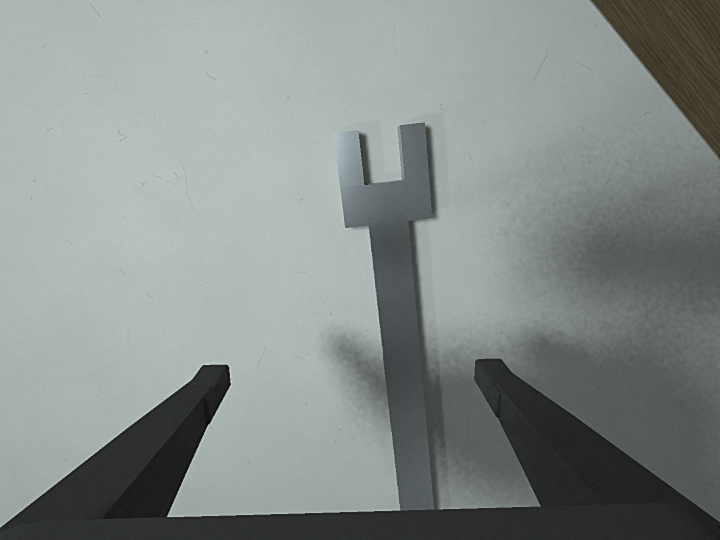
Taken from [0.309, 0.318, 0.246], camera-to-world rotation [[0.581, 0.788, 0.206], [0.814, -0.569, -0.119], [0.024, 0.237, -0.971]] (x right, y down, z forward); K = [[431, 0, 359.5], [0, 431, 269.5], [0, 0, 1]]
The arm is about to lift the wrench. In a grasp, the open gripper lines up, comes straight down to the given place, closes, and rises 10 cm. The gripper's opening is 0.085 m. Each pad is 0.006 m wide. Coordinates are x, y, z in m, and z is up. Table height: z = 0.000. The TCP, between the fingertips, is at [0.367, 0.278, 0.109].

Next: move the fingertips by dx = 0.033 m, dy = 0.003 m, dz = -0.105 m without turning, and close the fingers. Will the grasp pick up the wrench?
Yes

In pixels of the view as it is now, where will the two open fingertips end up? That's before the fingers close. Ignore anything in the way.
[317, 329] and [458, 327]
